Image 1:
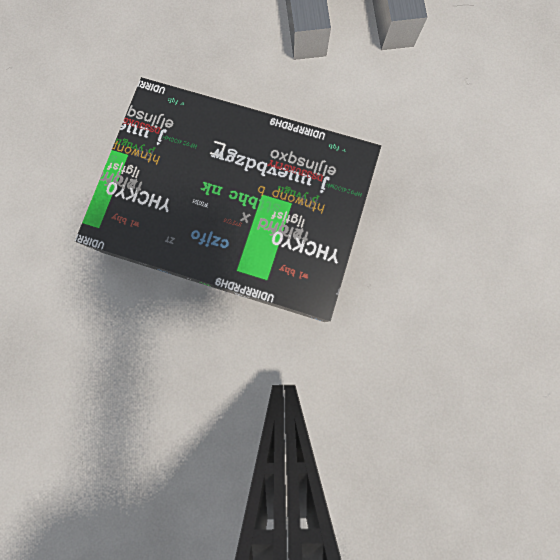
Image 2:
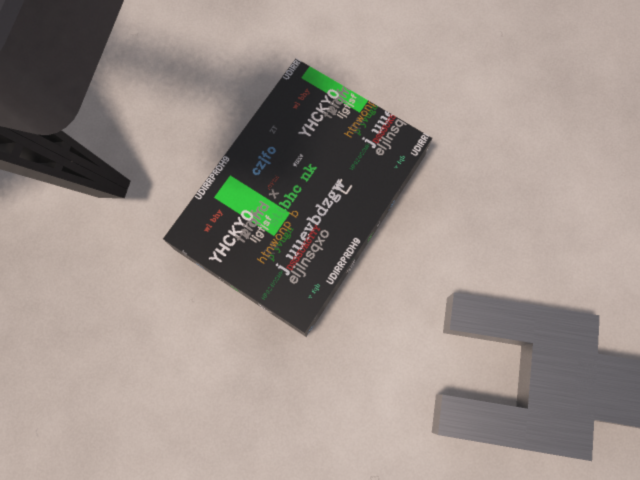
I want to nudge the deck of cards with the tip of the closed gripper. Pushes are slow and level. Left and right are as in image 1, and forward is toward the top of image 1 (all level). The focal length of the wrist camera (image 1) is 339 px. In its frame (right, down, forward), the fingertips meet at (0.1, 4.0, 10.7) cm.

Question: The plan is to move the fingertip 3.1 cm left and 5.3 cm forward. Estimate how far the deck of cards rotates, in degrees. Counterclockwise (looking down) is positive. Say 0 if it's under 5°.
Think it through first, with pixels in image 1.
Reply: The push goes from (284, 404) to (193, 241).
In image 1, it goes mostly up.
The center of mass is at (234, 202).
The push's line passes left of the center of mass.
Pushing up, left of the center of mass, turns it clockwise.
Answer: -16

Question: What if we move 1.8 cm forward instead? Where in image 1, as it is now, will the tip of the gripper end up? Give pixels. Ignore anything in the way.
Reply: (284, 346)

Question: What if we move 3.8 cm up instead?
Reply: (285, 445)
